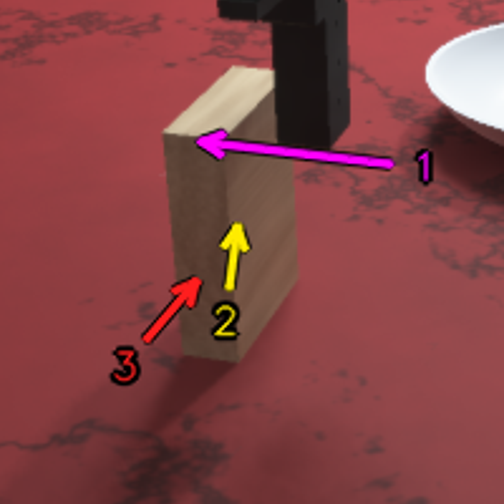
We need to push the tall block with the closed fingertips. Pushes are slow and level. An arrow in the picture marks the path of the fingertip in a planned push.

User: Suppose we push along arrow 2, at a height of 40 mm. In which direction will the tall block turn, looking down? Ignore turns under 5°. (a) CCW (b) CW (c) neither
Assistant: c
